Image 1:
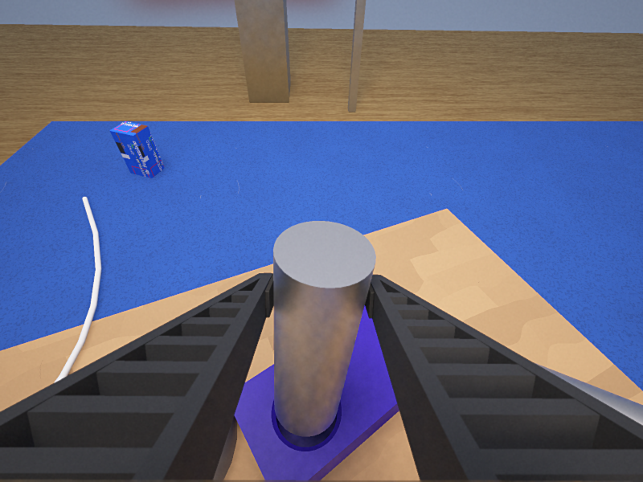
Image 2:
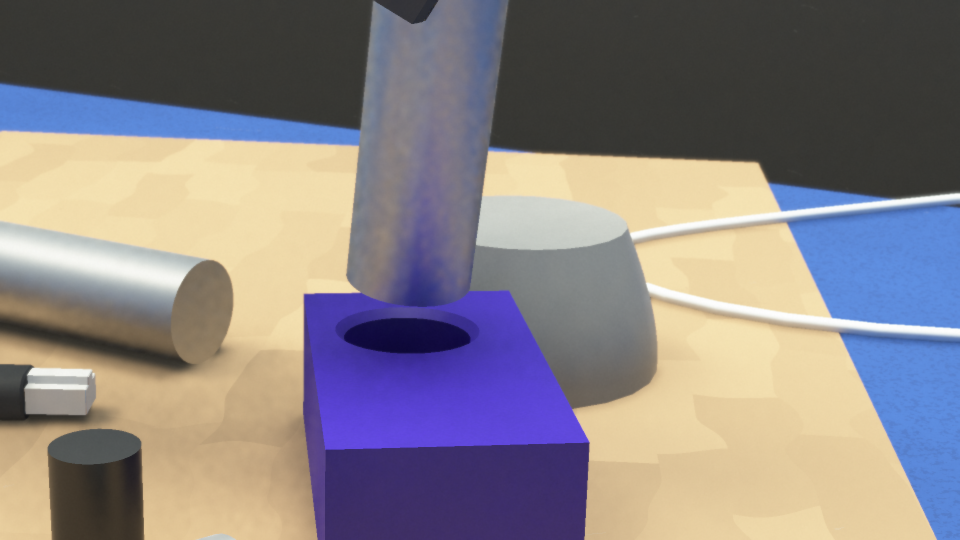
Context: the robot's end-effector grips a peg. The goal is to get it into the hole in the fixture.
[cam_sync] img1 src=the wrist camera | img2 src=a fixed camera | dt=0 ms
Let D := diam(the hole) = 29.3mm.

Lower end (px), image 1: (306, 401)
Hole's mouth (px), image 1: (306, 410)
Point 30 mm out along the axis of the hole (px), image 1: (305, 387)
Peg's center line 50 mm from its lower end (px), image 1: (314, 334)
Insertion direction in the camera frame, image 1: [-0.02, 0.69, 0.72]
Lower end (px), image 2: (408, 279)
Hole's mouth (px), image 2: (407, 329)
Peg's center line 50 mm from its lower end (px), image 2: (432, 70)
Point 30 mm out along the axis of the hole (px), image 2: (410, 203)
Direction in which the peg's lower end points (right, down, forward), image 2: [-0.12, 0.91, 0.41]
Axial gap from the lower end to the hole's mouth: 12.2 mm
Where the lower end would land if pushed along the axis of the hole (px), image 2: (407, 329)
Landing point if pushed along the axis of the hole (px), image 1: (307, 410)
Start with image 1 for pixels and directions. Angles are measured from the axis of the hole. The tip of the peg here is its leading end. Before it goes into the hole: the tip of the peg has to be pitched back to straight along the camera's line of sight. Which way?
Away from the lens
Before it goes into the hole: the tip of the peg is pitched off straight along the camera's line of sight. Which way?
Toward the lens
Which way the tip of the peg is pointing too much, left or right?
It points too much to the left.
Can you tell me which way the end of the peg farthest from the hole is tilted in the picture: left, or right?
Right
